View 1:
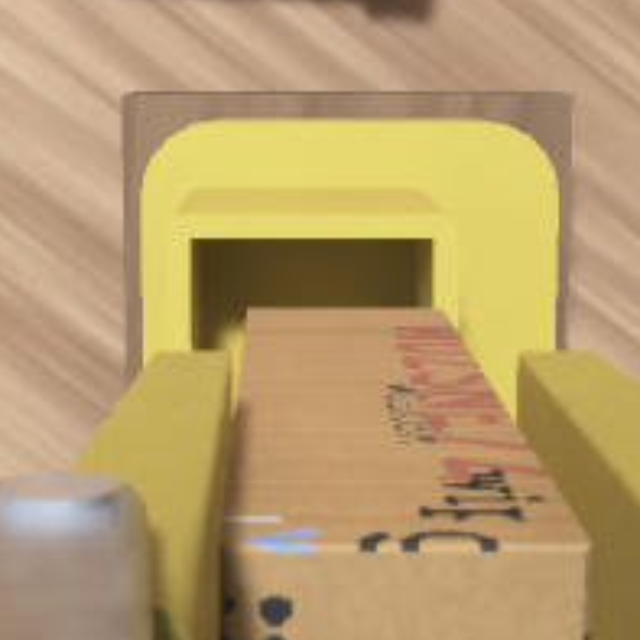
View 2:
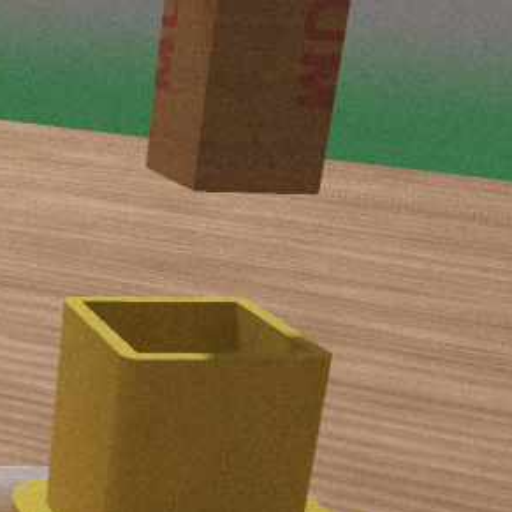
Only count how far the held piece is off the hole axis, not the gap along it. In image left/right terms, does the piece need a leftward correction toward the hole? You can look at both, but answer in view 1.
Yes
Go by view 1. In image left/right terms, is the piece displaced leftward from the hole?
No
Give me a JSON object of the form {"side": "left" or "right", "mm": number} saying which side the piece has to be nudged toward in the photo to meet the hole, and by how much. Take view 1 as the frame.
{"side": "left", "mm": 3}
